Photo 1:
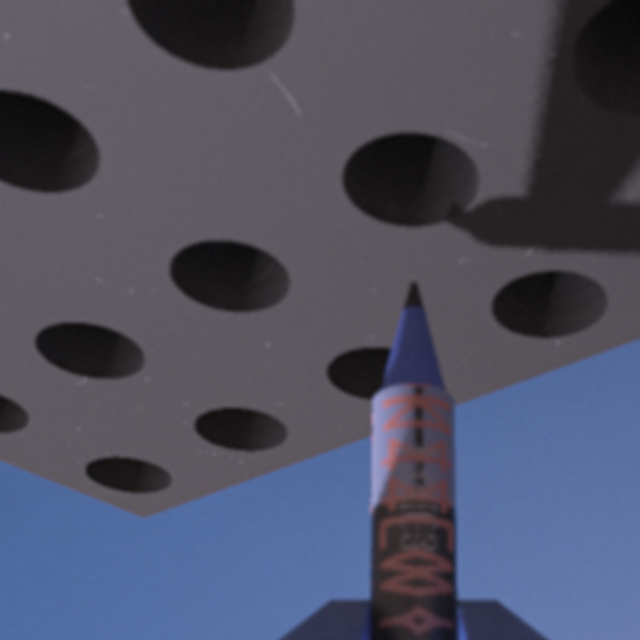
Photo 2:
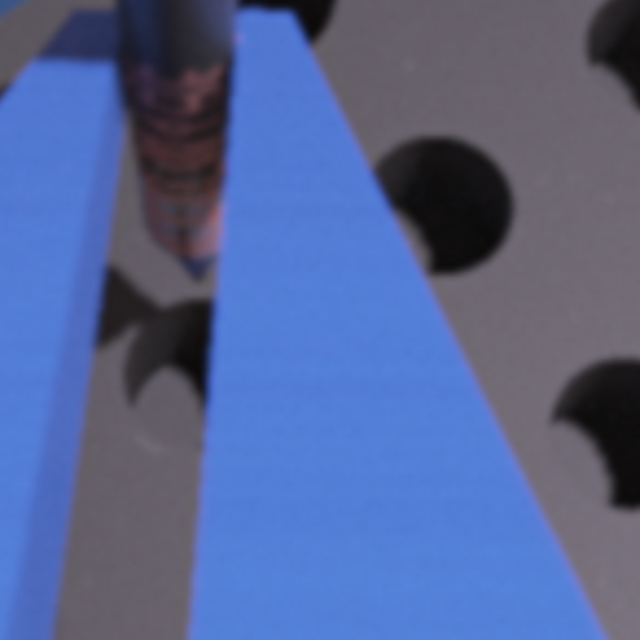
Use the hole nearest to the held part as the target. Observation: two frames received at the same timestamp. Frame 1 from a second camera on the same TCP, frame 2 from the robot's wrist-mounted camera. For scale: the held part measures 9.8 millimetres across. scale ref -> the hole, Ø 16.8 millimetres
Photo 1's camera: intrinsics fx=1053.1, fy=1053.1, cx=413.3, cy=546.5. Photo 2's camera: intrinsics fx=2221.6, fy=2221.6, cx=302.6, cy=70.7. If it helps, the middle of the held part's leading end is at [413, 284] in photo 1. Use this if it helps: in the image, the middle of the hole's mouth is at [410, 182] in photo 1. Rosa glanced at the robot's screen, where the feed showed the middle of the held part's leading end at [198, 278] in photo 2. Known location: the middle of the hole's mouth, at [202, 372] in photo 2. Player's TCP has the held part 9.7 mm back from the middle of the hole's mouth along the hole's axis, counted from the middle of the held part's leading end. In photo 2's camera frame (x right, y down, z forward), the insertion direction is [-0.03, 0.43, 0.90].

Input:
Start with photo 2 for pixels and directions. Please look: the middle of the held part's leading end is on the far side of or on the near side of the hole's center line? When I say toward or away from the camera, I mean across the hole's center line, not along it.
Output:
Far side

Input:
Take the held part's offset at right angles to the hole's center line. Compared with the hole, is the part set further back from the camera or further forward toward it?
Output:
Further back

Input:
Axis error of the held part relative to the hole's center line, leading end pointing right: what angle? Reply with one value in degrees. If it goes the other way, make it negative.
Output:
1

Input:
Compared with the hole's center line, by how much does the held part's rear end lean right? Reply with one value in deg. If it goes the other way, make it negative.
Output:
-1

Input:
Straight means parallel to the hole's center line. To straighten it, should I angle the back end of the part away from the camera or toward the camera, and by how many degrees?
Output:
Toward the camera, 3 degrees
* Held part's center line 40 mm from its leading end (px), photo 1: [413, 592]
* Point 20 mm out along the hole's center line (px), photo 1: [406, 322]
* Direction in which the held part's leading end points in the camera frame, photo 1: [0.00, -0.94, 0.33]
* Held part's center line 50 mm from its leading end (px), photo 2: [179, 47]
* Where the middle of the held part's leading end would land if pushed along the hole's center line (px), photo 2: [199, 309]
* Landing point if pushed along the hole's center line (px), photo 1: [415, 220]

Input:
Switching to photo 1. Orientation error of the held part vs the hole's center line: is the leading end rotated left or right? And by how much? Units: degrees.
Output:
Left, 1°
